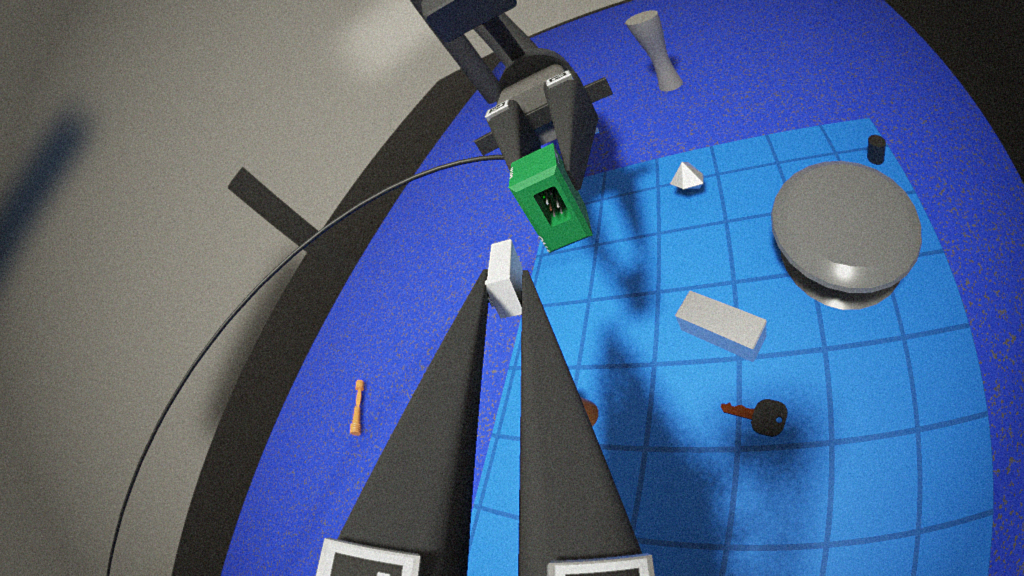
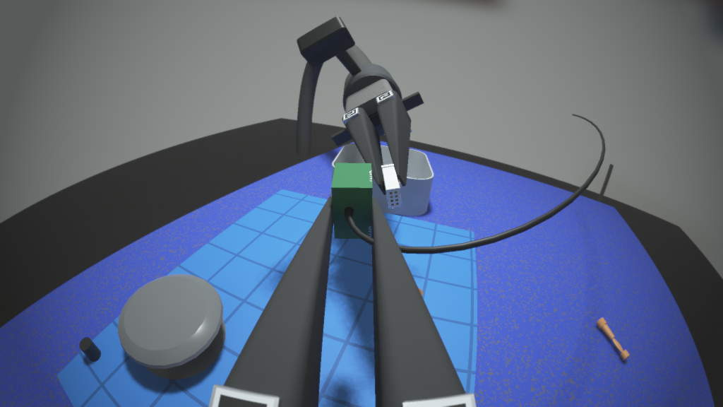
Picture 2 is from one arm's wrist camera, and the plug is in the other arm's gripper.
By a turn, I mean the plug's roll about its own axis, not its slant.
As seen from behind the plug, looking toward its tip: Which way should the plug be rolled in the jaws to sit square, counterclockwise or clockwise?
Clockwise

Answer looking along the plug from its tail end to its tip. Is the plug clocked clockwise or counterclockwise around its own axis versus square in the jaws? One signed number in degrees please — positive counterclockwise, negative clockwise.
19

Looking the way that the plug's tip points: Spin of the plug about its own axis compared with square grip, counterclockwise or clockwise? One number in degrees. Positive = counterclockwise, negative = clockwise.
19

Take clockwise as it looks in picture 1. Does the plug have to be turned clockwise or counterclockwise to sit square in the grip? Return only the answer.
Clockwise
